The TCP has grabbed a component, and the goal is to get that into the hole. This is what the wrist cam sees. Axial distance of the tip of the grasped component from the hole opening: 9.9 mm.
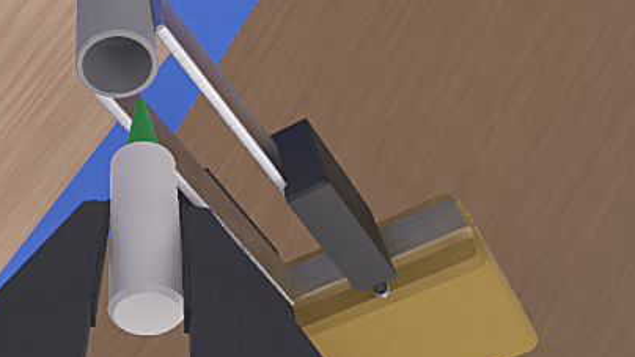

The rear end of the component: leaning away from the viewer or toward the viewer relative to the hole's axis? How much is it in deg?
0°

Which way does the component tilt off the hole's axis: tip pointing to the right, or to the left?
Right

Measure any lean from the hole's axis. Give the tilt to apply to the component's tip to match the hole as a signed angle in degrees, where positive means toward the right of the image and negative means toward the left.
-2°

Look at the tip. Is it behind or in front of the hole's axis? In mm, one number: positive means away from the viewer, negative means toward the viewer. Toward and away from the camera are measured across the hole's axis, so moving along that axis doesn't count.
3.4

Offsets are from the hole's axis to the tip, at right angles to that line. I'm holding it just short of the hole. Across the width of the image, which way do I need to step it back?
To the left.

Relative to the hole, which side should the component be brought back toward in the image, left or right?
Left
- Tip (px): (140, 101)
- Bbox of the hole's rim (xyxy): [81, 36, 152, 93]
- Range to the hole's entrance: 18.7 cm
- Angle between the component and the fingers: 17°
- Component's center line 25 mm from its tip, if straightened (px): (147, 177)
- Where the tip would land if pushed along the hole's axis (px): (138, 75)
